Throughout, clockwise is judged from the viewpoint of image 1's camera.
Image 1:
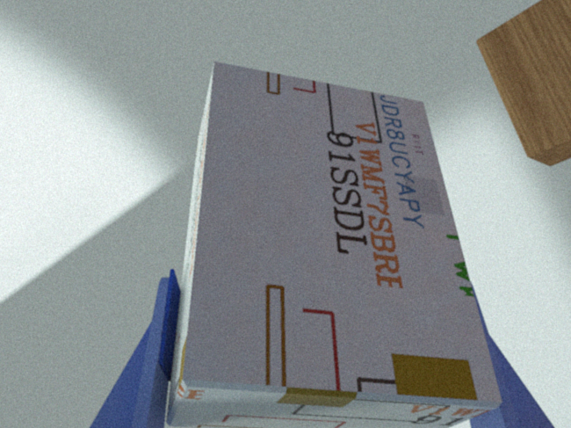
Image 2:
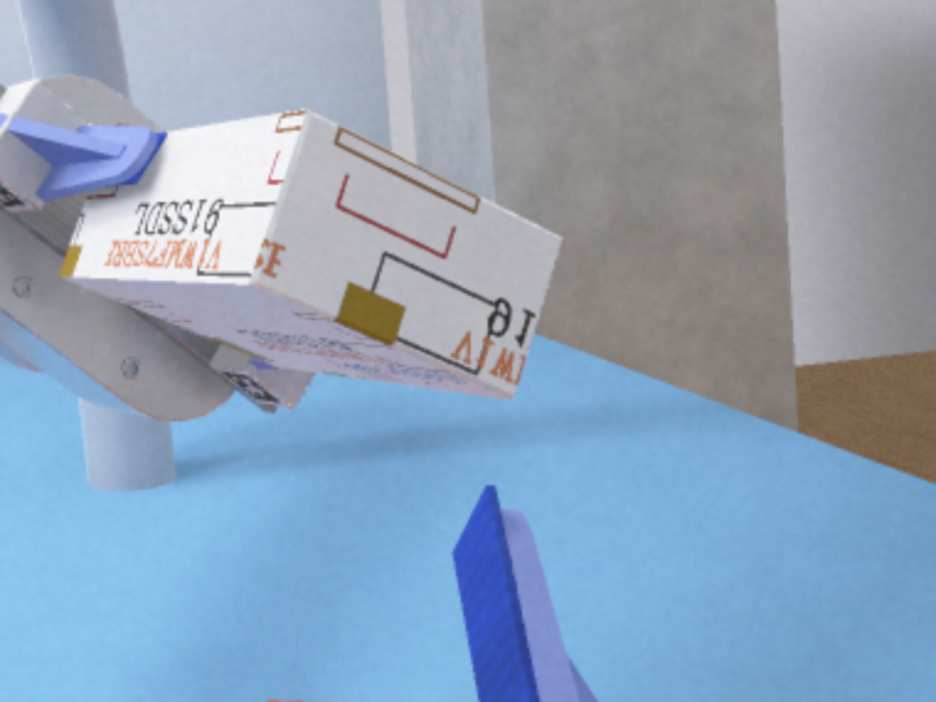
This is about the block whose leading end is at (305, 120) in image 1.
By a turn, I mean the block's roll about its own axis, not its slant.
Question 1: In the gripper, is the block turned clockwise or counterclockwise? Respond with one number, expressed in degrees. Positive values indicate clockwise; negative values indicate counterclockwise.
14
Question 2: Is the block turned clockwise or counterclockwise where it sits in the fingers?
clockwise
